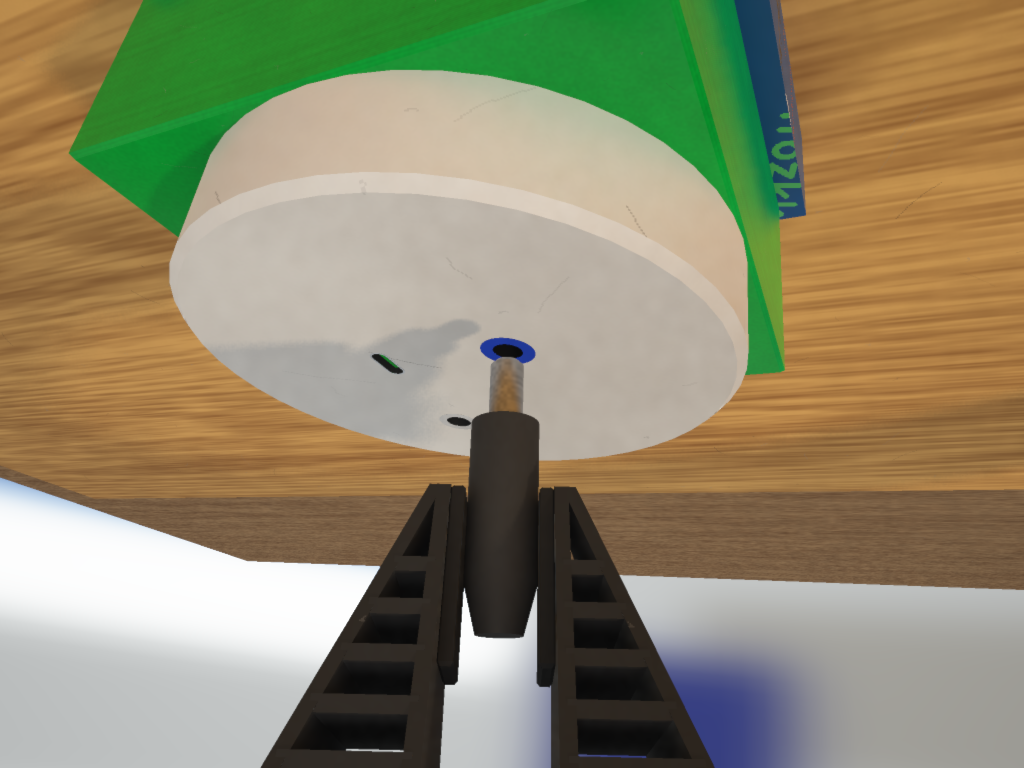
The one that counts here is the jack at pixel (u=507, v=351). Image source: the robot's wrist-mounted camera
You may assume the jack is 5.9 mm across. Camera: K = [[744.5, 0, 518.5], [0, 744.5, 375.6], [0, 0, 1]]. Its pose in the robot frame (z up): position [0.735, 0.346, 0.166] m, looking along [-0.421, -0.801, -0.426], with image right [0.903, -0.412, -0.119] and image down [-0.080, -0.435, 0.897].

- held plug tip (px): (507, 362)
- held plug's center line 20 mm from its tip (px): (503, 478)
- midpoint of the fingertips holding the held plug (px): (503, 500)
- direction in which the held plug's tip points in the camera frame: [0.02, -0.90, 0.43]
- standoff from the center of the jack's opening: 10 mm
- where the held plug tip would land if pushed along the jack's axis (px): (514, 308)
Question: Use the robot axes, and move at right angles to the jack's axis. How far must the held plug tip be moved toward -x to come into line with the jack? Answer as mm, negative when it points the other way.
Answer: 8
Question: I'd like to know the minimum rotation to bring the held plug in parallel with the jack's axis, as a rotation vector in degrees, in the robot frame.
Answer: [-2, -5, 0]
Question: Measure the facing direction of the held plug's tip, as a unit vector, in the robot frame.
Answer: [-0.09, 0.04, -1.00]
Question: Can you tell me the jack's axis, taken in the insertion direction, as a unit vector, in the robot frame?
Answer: [0.00, 0.00, -1.00]
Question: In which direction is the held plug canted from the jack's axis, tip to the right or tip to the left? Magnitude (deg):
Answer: 6° left
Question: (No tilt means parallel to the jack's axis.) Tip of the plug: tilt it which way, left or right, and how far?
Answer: 6° to the right
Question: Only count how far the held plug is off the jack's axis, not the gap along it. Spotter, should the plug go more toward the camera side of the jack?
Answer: No
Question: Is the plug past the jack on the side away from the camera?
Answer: No
